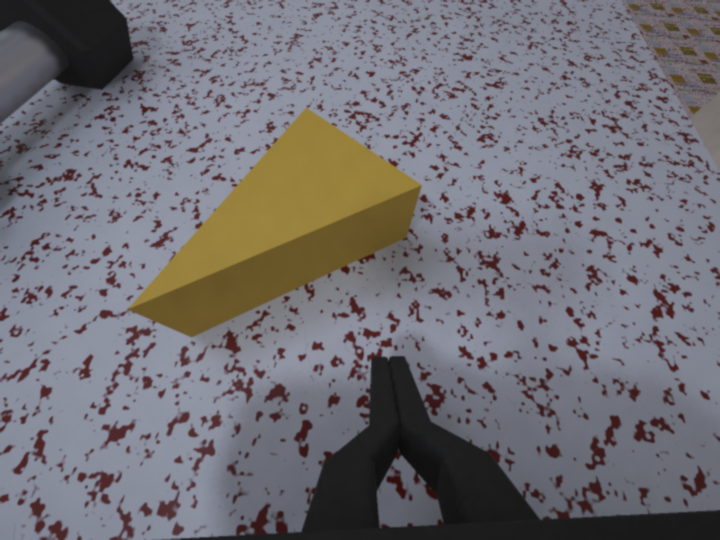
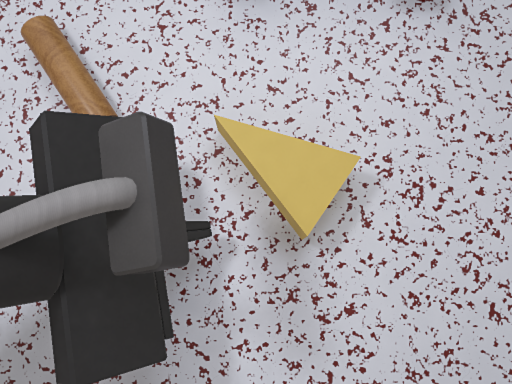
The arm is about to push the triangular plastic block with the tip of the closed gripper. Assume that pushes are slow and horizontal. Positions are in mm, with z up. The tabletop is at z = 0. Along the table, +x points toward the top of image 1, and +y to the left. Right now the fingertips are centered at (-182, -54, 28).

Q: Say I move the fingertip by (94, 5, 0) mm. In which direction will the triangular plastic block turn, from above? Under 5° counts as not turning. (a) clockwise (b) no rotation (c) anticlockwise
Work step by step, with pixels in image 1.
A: The push goes from (387, 371) to (367, 151).
In image 1, it goes mostly up.
The center of mass is at (305, 216). Projected to the push's height, it's at (302, 201).
The push's line passes right of the center of mass.
Pushing up, right of the center of mass, turns it counterclockwise.
Answer: c
